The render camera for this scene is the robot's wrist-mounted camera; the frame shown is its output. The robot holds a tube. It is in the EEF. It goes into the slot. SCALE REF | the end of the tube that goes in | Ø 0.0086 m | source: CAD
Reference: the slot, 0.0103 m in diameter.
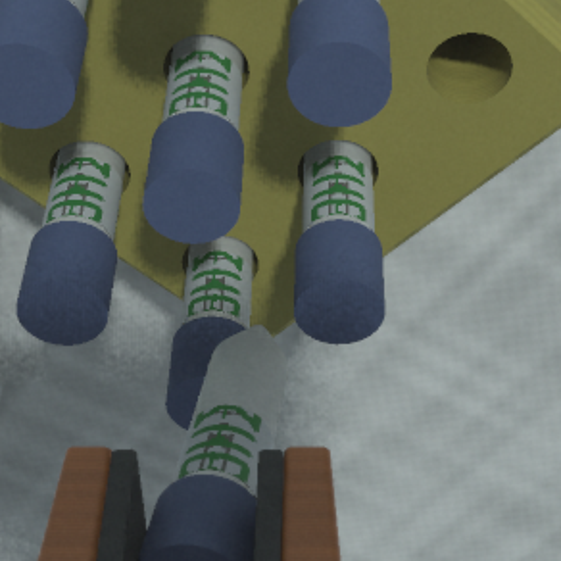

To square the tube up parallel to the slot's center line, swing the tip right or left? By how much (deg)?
4° left
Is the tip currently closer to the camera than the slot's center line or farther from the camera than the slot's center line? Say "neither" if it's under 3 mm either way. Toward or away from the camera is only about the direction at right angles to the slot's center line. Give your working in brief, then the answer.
Tip at [258, 332], slot at [469, 68]
Gap along the axis ≈ 26.0 mm
Pushed straight in, it lands at [265, 187]
Its miss has a component of 111.1 px farther from the camera
Scale that way ≈ 6.45 px/mm
Offset = 111.1 / 6.45 = 17.2 mm
So: Farther
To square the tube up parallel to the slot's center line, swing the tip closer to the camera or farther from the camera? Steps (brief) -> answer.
Tip at [258, 332]
30 mm back along its center line: [217, 489]
If it were straight, that would be at [247, 551]
The difference has a component of 53.2 px closer to the camera
At about 6.49 px/mm, that's 53.2 / 6.49 = 8.2 mm
Its tail end leans asin(8.2 / 30) = 16° that way, so its tip points farther from the camera
So: Closer
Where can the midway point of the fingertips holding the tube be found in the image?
[204, 523]
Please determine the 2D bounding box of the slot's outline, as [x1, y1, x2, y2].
[426, 33, 512, 103]
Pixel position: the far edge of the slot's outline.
[468, 103]
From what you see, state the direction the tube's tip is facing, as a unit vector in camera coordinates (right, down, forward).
[0.09, -0.42, 0.91]
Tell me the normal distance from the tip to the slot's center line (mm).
30.9
